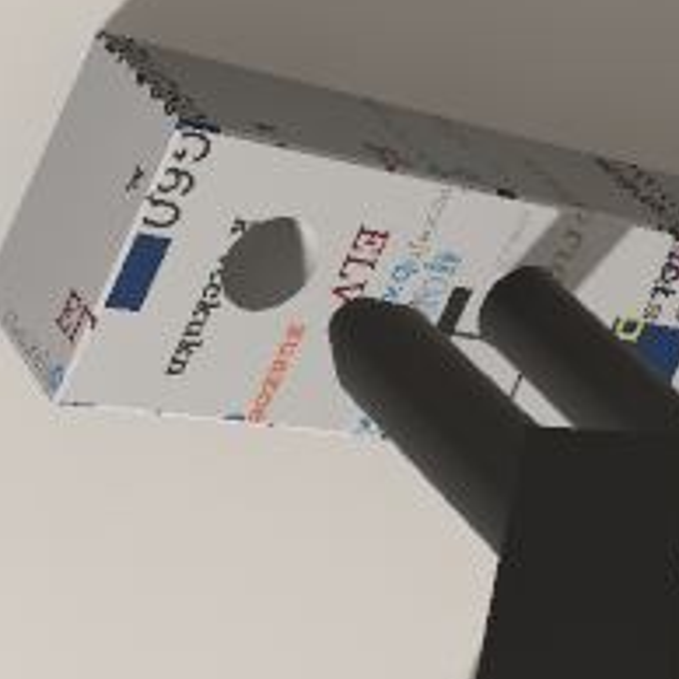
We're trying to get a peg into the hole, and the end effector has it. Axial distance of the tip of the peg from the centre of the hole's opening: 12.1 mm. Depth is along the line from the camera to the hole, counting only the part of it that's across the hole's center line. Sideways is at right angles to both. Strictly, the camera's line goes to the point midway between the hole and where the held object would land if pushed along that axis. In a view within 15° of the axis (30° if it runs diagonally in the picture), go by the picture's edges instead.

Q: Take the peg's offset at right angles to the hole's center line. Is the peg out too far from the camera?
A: Yes
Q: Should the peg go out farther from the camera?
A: No
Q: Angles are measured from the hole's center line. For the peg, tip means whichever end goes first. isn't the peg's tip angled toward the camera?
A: no
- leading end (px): (355, 323)
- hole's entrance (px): (270, 264)
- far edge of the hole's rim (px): (297, 293)
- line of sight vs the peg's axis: 40 degrees
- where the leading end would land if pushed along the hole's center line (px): (295, 257)
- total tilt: 2 degrees
